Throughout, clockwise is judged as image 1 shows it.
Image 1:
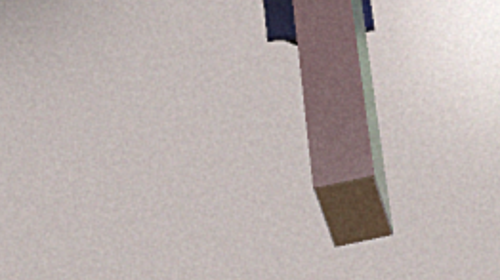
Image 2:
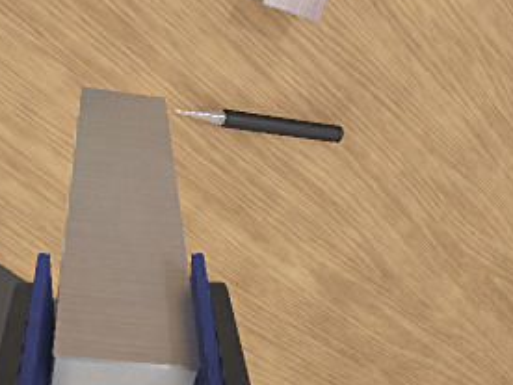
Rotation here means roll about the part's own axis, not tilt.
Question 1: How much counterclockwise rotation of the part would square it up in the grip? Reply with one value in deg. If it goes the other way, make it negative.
-9
